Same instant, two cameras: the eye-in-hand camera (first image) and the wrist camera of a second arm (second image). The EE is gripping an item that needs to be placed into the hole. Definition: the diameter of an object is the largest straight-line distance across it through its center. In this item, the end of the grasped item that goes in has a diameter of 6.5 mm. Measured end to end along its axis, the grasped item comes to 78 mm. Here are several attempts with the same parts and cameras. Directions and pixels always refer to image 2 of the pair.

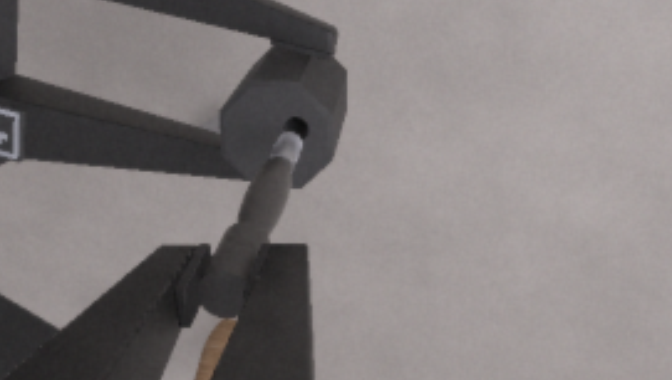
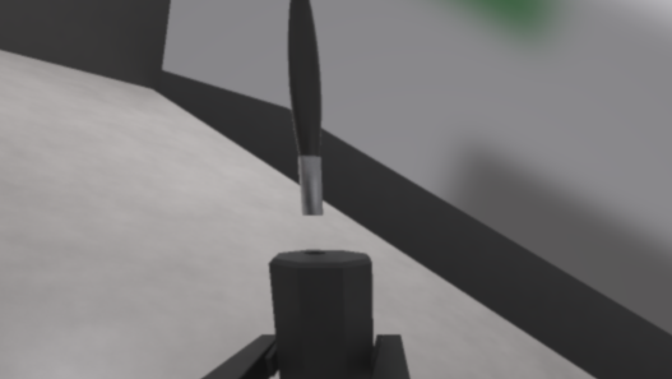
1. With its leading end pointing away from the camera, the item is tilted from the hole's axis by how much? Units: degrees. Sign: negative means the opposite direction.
0
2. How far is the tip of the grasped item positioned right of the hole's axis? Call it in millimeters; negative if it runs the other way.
0.0
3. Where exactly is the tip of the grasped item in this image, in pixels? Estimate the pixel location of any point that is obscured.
[312, 215]
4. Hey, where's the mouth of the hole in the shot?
[314, 253]
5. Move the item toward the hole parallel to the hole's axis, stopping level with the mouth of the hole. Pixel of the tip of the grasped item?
[314, 253]

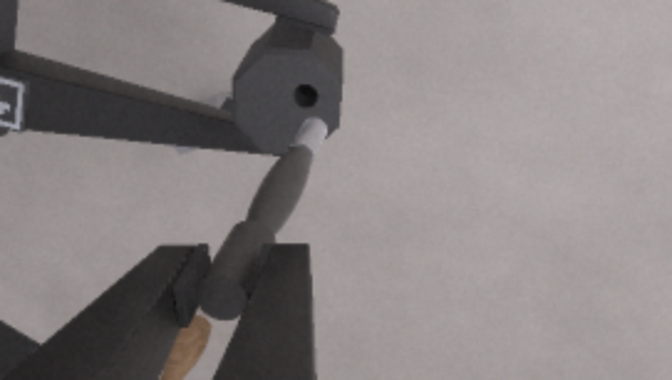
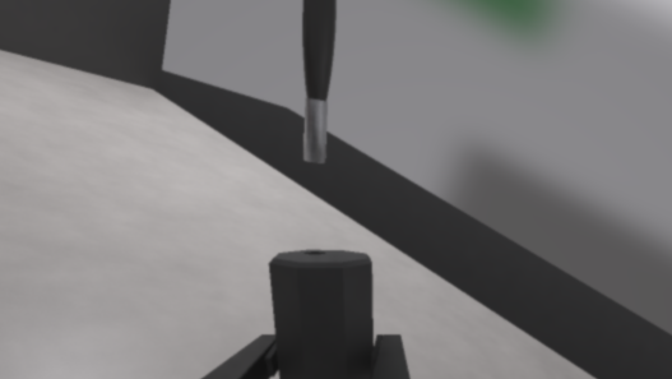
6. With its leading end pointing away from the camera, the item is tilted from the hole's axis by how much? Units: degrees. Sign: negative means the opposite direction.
9
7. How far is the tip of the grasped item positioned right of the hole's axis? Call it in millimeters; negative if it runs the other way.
1.5
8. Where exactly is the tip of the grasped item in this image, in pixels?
[314, 161]
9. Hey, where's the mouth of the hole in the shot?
[314, 253]
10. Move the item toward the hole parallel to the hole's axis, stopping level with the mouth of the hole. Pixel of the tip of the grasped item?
[319, 251]

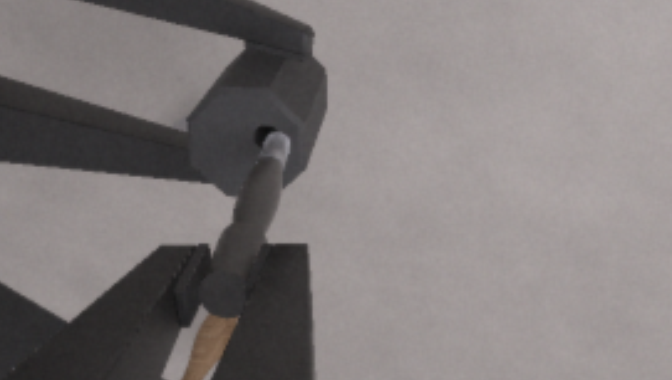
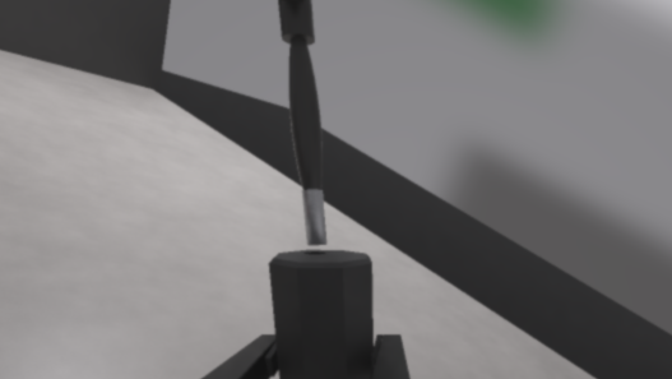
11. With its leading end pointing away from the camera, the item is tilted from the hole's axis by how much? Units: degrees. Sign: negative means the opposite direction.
-3
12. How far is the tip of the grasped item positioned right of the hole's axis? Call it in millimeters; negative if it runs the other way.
0.9
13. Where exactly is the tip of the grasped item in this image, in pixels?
[317, 244]
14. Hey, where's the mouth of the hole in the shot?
[314, 253]
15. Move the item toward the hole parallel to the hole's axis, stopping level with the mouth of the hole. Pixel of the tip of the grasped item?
[317, 251]
